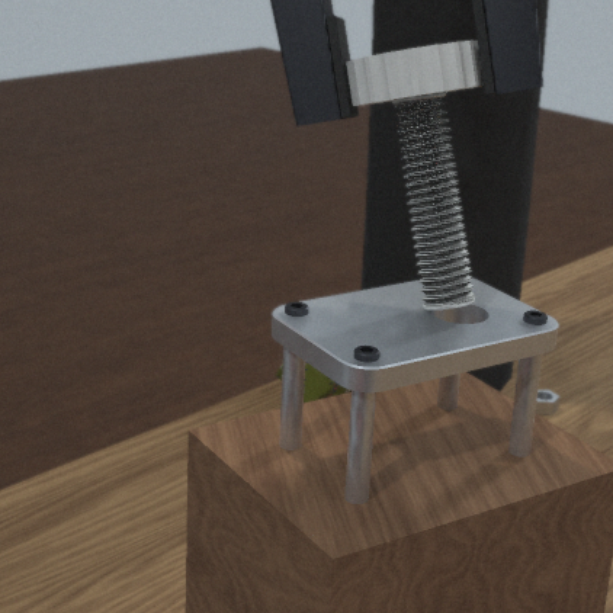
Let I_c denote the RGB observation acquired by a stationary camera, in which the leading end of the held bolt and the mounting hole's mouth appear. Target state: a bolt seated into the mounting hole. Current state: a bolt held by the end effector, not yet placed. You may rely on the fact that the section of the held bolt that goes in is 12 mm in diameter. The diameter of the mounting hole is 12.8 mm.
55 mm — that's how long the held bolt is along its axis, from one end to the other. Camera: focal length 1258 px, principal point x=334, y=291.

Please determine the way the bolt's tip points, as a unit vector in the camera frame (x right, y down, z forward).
[0.16, 0.98, 0.13]
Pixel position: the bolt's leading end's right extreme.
x=475, y=301
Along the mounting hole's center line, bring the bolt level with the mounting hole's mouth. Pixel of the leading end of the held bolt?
x=448, y=312
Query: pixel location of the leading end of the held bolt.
x=449, y=305
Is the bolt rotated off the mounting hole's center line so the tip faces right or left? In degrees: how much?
right, 14°
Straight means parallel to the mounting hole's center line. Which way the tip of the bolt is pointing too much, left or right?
It points too much to the right.
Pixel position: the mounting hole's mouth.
x=460, y=312
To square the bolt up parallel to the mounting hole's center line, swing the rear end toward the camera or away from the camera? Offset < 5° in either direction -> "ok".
toward
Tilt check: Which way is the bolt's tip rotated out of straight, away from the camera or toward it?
The tip is rotated 12° toward the camera.
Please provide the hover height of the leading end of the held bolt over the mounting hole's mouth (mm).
2 mm
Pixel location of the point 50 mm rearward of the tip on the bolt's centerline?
x=415, y=76
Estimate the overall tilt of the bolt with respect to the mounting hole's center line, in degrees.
18°
